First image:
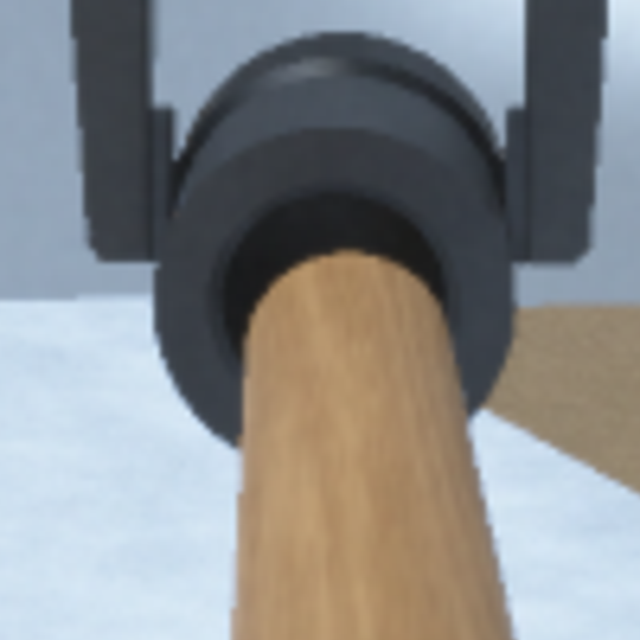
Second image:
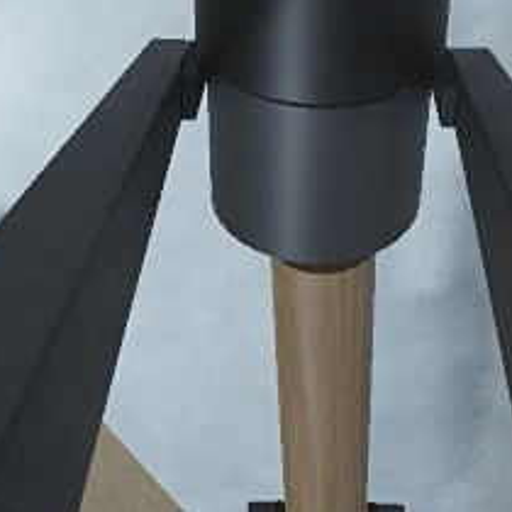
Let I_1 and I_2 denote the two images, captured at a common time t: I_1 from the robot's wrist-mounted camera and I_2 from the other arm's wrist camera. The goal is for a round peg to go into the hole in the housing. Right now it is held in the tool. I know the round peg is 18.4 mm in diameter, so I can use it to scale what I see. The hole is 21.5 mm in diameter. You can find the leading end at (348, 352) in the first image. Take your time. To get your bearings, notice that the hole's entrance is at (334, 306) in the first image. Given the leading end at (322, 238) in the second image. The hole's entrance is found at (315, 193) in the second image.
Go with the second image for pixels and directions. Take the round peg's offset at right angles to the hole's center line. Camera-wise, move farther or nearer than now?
Nearer

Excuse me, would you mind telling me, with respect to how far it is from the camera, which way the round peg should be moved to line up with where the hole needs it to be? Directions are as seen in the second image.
Nearer the camera

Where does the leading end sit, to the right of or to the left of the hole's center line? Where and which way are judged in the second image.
right

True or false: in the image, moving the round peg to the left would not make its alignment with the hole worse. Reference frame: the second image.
True

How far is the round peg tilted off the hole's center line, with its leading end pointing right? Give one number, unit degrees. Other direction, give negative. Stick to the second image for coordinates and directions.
-2.1

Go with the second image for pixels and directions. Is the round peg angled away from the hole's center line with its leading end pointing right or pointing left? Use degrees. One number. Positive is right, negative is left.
-2.1
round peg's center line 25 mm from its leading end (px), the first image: (355, 435)
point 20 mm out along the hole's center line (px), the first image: (329, 364)
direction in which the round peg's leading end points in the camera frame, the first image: [-0.01, -0.23, 0.97]
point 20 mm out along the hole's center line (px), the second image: (312, 278)
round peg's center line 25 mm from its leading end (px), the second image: (323, 334)
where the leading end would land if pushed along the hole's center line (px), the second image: (324, 188)
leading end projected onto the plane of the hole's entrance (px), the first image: (350, 320)

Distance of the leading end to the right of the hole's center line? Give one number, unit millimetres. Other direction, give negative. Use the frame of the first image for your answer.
1.5

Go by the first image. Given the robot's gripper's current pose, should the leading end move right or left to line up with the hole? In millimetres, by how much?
1.5 mm left
